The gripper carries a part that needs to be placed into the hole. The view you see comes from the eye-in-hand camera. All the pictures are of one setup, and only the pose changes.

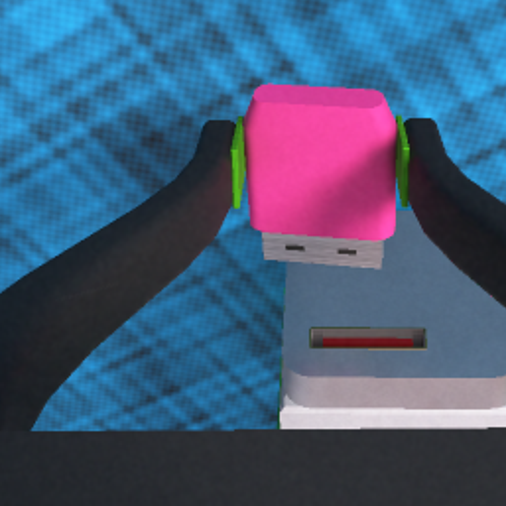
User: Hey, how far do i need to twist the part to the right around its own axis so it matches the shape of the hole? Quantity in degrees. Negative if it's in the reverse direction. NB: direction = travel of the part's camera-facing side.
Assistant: 7.9
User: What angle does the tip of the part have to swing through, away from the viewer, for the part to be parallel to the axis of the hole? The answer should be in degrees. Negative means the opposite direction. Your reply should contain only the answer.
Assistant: 3.0
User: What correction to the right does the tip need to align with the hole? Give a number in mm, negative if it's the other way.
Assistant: 9.1
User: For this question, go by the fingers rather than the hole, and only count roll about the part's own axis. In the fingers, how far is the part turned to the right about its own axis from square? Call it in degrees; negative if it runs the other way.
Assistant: -9.0
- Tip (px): [323, 256]
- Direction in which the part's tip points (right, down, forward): [0.03, 0.85, 0.52]

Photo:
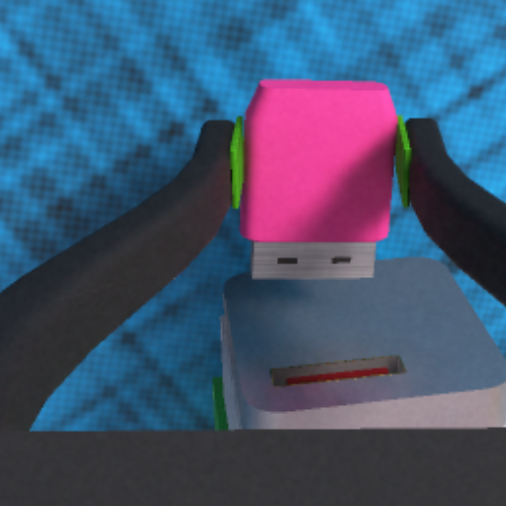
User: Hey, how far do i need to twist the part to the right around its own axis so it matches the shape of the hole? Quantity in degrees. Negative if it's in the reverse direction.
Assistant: 1.3
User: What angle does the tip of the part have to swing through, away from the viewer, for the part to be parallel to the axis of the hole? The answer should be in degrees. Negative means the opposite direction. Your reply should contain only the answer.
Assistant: 3.4
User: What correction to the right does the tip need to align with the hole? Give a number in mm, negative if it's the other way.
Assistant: 4.8
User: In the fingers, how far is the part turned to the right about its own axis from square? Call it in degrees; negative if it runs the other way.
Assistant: 8.9
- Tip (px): [311, 273]
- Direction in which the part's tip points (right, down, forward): [-0.06, 0.96, 0.27]

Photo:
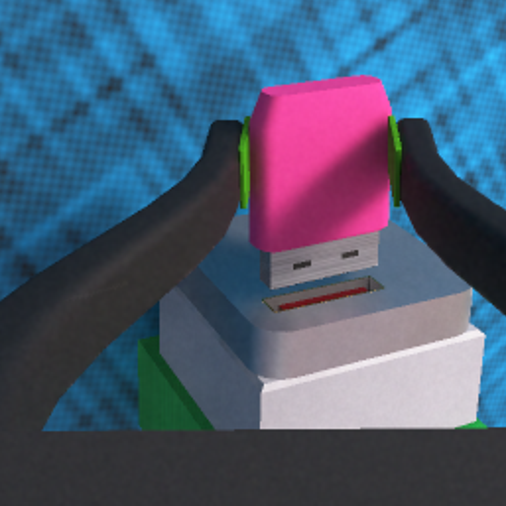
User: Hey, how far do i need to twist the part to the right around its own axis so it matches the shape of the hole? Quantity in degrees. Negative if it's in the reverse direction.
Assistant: 0.2
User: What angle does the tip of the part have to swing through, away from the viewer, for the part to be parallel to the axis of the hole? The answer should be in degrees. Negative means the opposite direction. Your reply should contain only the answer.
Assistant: 0.7
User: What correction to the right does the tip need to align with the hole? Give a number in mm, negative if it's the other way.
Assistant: 1.1
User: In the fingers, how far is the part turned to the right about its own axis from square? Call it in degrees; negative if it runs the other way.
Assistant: 28.5
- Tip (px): [319, 273]
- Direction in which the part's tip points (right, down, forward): [-0.01, 0.96, 0.28]

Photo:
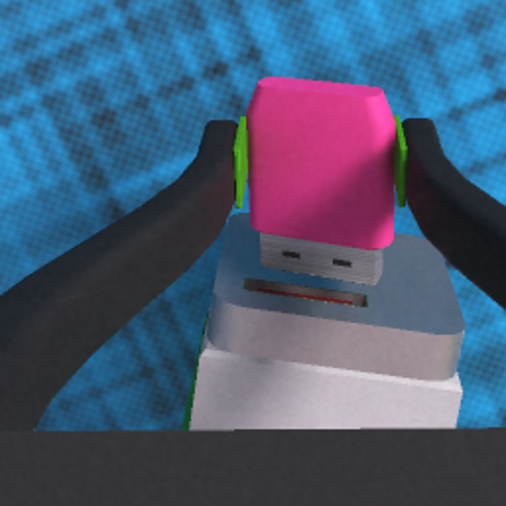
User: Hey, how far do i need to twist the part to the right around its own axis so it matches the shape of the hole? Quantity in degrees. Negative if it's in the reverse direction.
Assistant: 20.6
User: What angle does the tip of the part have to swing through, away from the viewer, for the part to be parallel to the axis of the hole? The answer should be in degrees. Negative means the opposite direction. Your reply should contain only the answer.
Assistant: -5.7
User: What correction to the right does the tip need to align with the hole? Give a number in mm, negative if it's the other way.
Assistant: -2.3
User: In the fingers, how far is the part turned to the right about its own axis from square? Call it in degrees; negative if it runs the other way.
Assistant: -20.6
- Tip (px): [321, 271]
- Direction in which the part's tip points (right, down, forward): [0.01, 0.95, 0.32]

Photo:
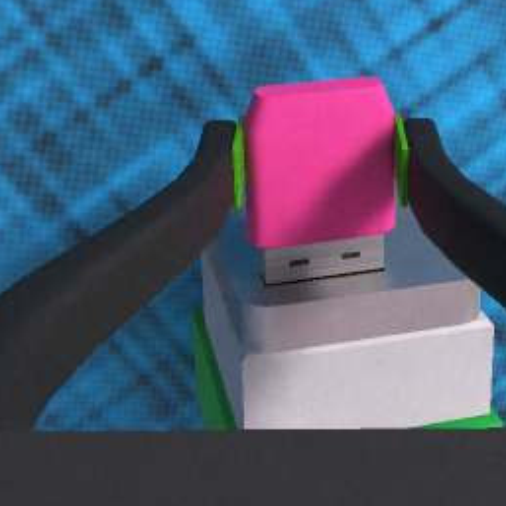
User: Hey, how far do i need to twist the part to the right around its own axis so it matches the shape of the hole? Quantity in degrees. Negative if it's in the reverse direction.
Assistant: 0.0
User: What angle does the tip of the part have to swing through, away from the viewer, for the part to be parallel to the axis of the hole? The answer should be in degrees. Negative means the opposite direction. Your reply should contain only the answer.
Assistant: -0.3
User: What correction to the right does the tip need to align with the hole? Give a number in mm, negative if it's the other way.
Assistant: 0.0
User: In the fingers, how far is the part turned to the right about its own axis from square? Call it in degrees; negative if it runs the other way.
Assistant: 14.5
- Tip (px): [322, 271]
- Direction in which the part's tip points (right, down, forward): [0.02, 0.95, 0.32]
